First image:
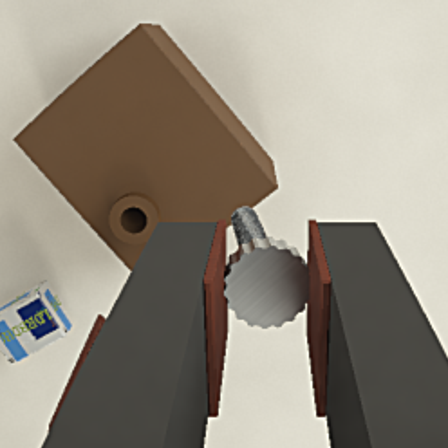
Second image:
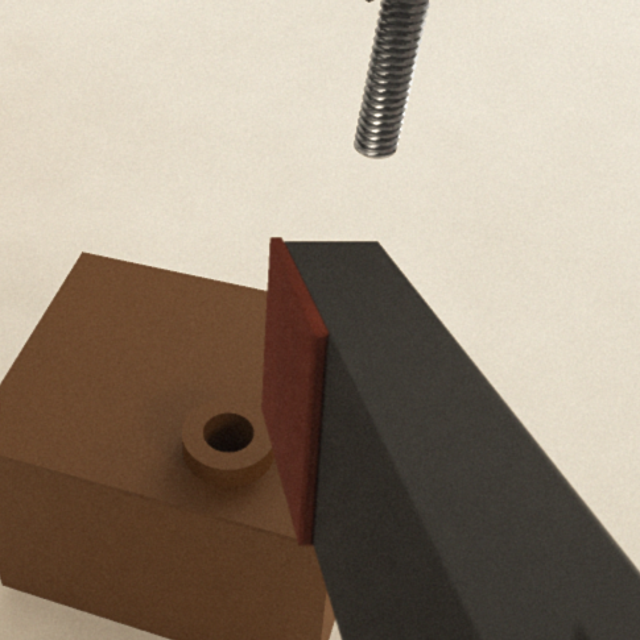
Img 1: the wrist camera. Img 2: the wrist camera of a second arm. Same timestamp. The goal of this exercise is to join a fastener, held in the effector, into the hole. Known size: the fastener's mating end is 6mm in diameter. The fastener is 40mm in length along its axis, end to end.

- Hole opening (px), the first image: [133, 220]
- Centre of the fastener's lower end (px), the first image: [244, 219]
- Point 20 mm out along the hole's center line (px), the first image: [120, 243]
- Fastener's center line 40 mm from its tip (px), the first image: [268, 288]
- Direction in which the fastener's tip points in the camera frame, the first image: [-0.13, -0.38, 0.92]
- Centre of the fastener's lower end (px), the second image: [374, 148]
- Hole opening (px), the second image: [228, 432]
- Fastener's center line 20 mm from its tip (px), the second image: [404, 8]
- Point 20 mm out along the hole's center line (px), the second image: [227, 335]
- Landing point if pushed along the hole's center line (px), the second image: [355, 315]
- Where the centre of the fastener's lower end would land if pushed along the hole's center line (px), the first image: [245, 186]
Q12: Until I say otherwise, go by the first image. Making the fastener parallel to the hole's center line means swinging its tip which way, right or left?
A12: Right
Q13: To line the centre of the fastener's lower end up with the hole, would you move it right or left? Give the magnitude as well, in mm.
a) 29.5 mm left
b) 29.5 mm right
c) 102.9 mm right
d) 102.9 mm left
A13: a
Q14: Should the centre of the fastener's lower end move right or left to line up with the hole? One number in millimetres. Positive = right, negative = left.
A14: -29.5
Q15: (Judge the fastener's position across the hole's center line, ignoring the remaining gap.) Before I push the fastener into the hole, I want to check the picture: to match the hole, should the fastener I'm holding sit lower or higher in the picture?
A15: lower
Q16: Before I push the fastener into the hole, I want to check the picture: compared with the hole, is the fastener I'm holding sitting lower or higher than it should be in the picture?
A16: higher
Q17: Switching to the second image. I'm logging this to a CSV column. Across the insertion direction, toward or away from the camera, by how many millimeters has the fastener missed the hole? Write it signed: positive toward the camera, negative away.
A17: -25.1
